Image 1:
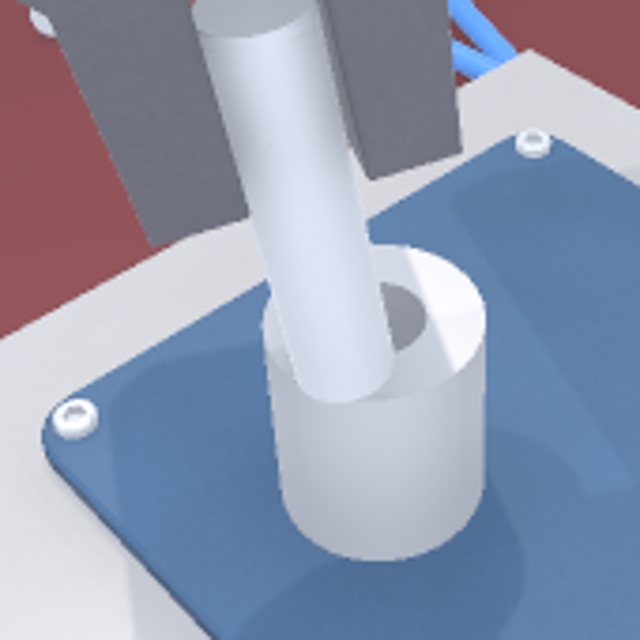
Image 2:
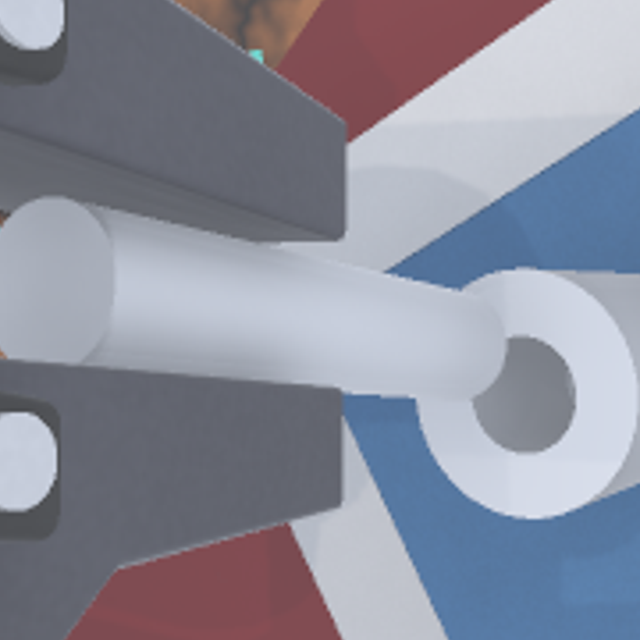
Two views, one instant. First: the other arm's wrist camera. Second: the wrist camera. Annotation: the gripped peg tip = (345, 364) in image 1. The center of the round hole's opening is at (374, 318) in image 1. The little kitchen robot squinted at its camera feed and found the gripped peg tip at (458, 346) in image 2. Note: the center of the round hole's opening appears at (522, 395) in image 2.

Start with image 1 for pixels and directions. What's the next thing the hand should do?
Tilt the gripped peg's tail end 7 degrees to the right, pivoting on its tip. Shift the gripped peg 4 mm to the right and 8 mm further from the camera. Then guide it straight in.
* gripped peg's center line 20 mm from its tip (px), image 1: (311, 232)
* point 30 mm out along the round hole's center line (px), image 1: (362, 108)
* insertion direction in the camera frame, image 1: [0.01, 0.79, 0.61]
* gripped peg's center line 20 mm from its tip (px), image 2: (335, 328)
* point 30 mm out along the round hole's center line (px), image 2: (334, 427)
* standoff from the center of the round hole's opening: 1 mm
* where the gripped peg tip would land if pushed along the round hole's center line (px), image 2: (462, 346)
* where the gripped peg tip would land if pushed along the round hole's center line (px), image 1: (345, 369)
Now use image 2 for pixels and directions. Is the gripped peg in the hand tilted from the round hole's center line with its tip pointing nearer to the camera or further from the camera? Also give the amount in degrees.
1 degree further
